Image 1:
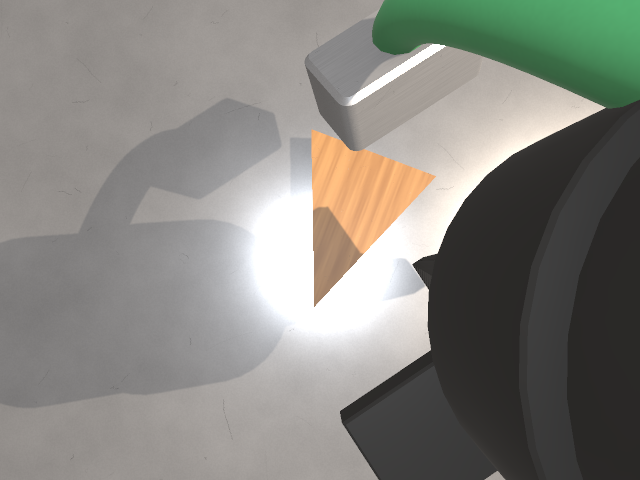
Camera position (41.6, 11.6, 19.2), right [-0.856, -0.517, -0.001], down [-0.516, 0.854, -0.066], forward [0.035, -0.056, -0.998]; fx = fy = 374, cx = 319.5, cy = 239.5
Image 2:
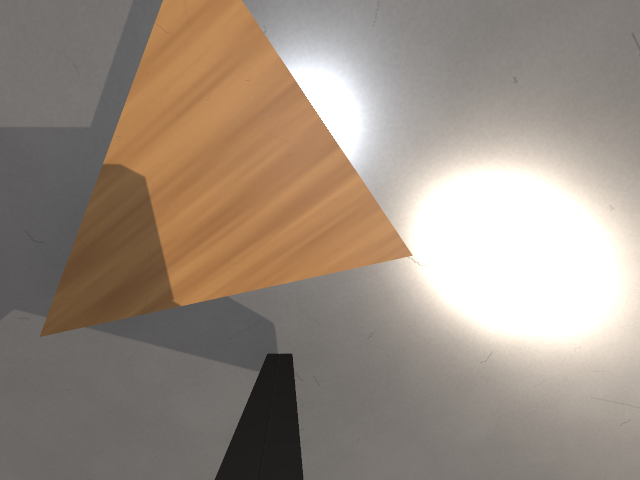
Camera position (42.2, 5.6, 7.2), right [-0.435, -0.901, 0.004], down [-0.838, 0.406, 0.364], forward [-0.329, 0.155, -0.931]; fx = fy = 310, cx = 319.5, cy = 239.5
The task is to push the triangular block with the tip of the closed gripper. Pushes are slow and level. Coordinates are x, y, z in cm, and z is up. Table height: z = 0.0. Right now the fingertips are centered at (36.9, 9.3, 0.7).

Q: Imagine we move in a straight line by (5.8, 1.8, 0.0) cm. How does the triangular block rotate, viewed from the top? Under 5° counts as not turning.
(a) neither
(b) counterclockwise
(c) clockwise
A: c
